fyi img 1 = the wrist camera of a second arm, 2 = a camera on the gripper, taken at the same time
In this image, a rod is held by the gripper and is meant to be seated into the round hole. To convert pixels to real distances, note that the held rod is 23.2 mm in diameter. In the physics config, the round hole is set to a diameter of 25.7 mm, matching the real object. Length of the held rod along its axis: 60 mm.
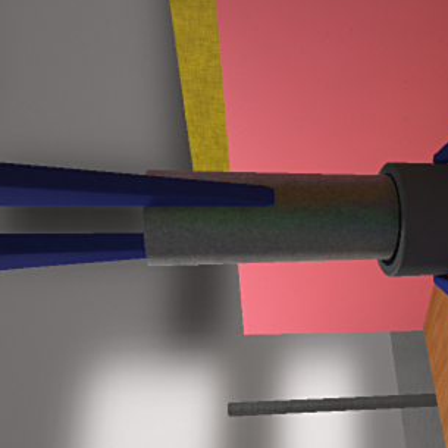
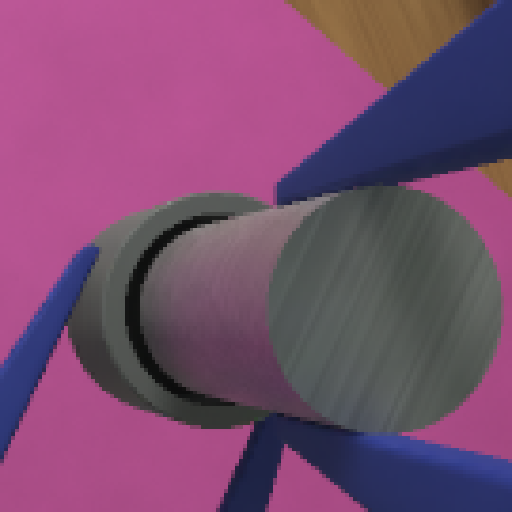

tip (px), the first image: [385, 217]
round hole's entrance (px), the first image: [386, 219]
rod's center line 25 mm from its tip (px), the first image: [294, 217]
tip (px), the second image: [225, 310]
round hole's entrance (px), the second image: [219, 310]
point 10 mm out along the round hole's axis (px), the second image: [239, 310]
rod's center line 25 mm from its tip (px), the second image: [279, 310]
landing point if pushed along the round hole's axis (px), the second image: [225, 310]
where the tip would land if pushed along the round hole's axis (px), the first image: [386, 217]
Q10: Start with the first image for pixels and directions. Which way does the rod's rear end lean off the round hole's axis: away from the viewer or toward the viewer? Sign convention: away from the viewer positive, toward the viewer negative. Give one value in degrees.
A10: 0
